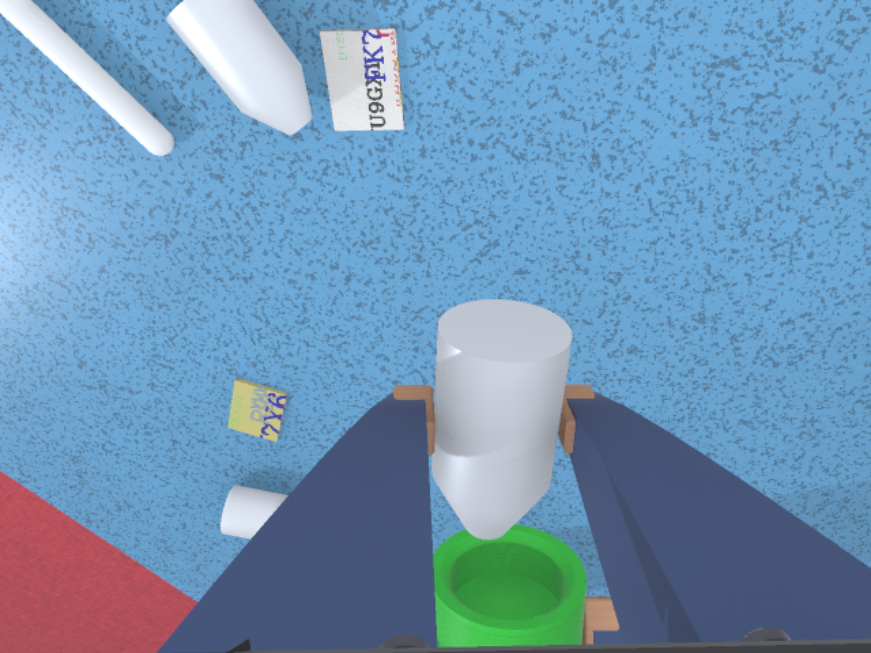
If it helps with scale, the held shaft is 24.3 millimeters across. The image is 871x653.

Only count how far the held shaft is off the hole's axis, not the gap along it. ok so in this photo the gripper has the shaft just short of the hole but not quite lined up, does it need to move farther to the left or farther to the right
farther to the right

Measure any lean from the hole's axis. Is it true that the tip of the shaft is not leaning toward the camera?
Yes

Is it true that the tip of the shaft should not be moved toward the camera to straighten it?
No

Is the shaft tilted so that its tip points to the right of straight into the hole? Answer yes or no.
no

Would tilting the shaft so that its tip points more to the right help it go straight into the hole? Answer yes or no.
yes
